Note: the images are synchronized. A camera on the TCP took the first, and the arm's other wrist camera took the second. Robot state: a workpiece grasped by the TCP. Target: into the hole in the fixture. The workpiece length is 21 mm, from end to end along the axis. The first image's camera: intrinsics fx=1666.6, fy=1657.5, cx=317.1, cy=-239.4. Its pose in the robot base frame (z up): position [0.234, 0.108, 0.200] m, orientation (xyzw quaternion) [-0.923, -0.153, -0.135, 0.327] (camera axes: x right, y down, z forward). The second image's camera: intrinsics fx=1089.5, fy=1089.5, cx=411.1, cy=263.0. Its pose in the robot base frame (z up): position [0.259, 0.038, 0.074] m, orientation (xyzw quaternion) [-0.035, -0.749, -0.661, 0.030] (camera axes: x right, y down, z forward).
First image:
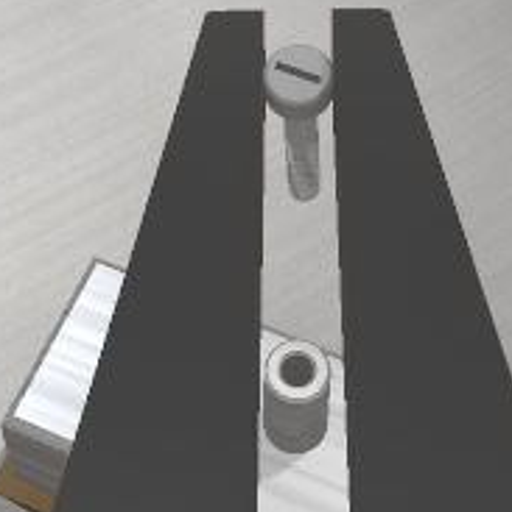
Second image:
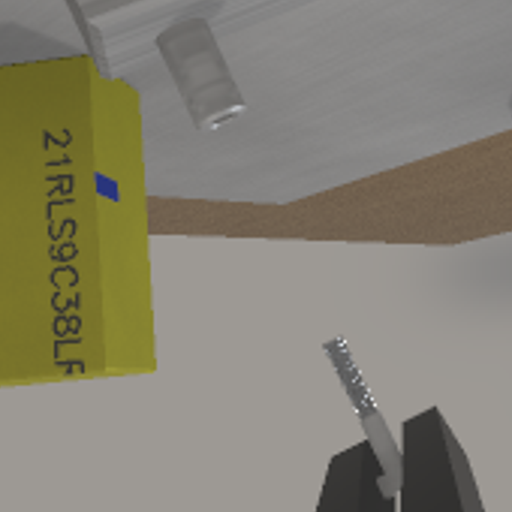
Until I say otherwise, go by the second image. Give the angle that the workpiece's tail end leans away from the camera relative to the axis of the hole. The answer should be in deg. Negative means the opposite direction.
-5
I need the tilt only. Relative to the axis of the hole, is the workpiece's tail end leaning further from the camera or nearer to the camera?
Nearer
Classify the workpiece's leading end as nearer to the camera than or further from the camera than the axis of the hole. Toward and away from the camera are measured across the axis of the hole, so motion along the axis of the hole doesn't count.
Further
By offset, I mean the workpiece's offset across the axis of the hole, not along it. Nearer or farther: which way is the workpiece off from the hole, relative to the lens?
Farther
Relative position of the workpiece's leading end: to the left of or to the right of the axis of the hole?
Right
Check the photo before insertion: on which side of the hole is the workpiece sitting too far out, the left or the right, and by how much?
The right, 1 mm
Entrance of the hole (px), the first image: (297, 369)
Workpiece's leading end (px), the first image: (304, 187)
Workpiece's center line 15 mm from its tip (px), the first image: (299, 107)
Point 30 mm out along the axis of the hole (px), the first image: (303, 219)
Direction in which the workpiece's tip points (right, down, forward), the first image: [0.02, 0.64, 0.77]
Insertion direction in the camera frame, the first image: [-0.03, 0.71, 0.71]
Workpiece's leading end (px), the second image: (332, 340)
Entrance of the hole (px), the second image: (223, 120)
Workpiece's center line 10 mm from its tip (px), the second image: (367, 411)
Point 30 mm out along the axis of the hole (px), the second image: (324, 337)
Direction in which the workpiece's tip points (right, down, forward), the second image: [-0.45, -0.88, 0.14]
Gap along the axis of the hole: 31 mm
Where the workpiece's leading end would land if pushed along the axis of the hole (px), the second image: (229, 123)
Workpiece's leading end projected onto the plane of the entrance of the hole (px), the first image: (298, 343)
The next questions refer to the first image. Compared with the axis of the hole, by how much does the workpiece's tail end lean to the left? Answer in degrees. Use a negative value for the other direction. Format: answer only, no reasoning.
+2
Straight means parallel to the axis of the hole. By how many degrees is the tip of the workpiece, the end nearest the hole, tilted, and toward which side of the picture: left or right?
2° to the right
